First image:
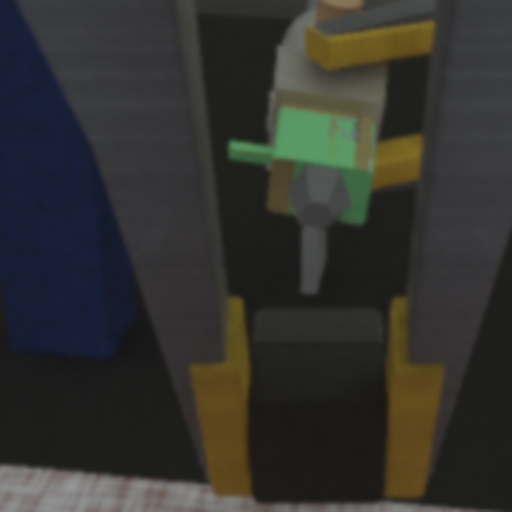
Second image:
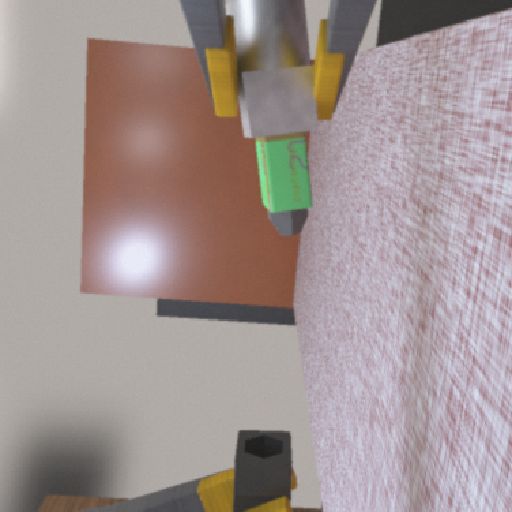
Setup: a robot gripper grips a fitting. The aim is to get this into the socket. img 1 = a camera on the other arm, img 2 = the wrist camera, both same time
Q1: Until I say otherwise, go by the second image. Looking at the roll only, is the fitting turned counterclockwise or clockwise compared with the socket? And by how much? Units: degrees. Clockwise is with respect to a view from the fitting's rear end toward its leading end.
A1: 7.9° counterclockwise
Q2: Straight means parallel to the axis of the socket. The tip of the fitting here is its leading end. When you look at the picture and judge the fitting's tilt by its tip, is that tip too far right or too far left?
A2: The tip is too far right.
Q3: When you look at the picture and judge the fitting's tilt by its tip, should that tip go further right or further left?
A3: The tip should go further left.
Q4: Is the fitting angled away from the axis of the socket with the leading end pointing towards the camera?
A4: No
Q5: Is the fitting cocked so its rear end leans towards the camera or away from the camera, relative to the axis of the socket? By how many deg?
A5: 2.7° towards
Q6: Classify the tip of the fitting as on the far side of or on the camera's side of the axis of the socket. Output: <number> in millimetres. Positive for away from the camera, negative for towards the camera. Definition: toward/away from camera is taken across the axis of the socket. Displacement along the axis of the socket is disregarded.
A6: +0.5
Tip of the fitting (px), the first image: [317, 215]
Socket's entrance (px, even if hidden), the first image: [318, 360]
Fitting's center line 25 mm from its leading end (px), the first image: [323, 146]
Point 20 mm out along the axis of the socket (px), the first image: [318, 295]
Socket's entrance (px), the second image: [264, 446]
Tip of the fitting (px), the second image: [290, 233]
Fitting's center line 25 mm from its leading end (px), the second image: [280, 146]
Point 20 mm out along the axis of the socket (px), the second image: [266, 379]
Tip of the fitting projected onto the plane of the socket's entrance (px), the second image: [282, 445]
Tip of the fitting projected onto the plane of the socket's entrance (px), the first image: [315, 392]
